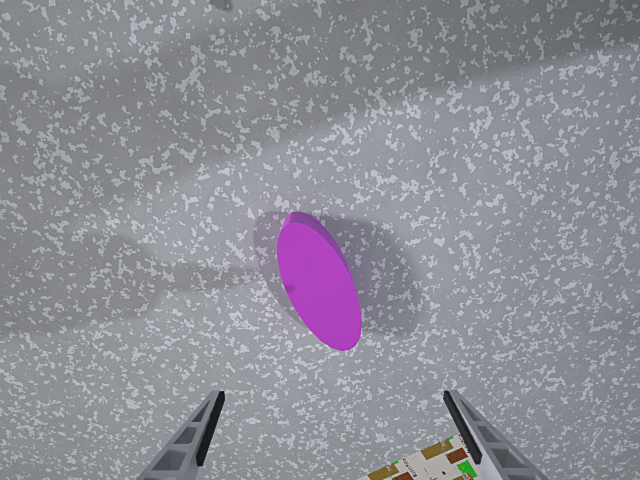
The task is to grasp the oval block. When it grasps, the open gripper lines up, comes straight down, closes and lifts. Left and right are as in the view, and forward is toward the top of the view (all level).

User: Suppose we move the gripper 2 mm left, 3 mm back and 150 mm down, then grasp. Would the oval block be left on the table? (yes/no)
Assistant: no

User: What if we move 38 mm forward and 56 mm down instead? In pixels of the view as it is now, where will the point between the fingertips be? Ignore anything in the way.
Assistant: (329, 267)

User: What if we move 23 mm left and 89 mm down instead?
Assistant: (294, 299)

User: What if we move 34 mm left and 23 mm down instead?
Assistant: (265, 361)

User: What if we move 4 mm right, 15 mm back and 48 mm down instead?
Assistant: (336, 353)

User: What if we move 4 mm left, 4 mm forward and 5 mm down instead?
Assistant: (325, 378)

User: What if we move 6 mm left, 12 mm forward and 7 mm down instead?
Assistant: (321, 360)

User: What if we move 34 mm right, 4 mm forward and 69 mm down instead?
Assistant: (381, 307)

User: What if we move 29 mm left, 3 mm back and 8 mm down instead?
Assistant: (271, 388)
